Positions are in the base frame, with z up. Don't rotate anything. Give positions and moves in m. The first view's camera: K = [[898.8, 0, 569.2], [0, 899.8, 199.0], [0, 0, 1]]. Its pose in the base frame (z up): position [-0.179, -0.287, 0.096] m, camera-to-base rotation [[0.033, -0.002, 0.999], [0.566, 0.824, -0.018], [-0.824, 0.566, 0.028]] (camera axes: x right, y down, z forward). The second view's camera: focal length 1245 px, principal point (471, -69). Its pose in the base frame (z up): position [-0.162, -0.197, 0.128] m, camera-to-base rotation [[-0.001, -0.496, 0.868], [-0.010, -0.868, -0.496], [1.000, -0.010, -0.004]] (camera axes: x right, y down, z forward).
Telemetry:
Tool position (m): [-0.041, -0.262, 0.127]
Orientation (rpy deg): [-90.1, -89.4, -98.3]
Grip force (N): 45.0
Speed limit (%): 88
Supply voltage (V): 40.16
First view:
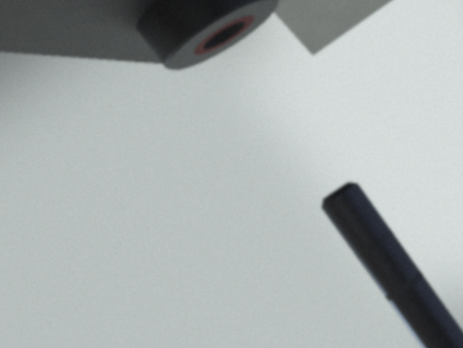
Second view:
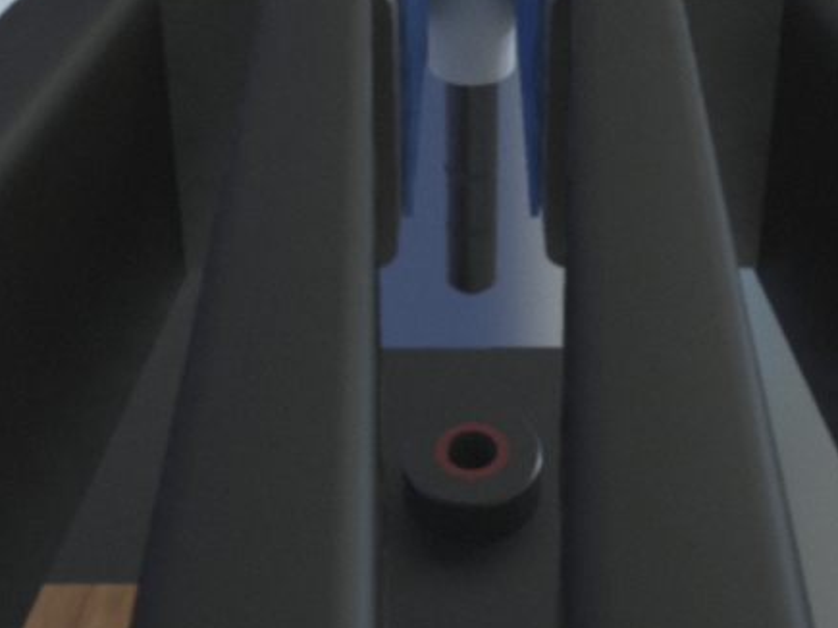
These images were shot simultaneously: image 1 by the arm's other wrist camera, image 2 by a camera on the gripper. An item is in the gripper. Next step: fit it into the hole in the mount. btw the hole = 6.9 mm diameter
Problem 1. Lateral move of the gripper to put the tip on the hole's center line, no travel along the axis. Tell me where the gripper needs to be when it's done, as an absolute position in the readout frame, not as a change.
[-0.041, -0.262, 0.127]
